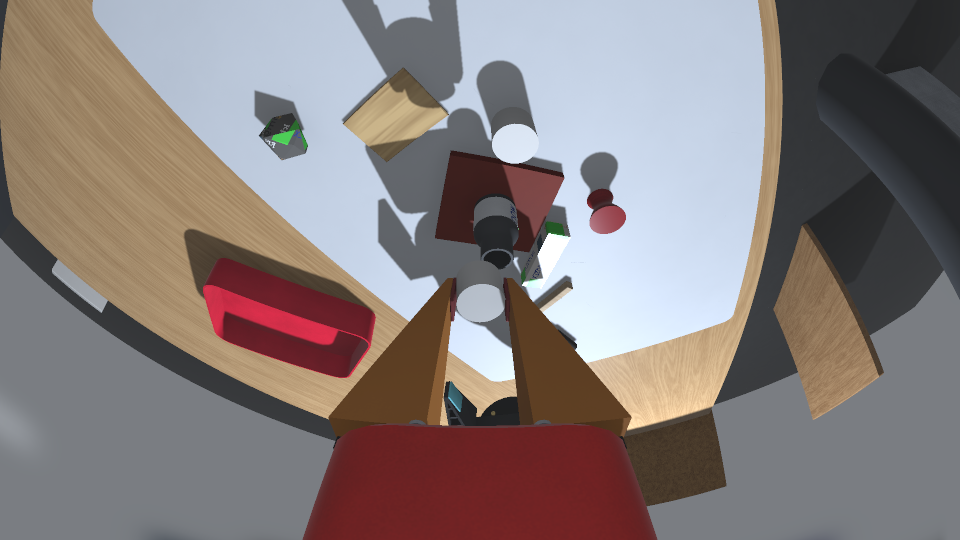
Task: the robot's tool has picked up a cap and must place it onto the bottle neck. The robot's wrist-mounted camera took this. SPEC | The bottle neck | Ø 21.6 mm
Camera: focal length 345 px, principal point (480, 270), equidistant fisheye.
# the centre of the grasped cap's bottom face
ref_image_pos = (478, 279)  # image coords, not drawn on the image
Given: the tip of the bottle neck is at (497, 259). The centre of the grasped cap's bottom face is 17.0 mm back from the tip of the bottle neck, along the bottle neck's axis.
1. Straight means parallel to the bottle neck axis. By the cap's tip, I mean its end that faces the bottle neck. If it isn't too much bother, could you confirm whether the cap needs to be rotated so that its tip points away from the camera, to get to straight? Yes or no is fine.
No
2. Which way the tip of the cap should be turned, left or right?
It should be turned to the right.
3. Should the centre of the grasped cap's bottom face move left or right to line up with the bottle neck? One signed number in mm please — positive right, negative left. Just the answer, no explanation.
12.0
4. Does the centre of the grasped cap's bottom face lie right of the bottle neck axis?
No
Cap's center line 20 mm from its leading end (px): (480, 299)
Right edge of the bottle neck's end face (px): (513, 259)
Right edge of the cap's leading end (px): (500, 277)
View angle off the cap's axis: 35°
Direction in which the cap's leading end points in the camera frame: [-0.07, -0.55, 0.83]
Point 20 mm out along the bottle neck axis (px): (498, 284)
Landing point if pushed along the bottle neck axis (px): (478, 258)
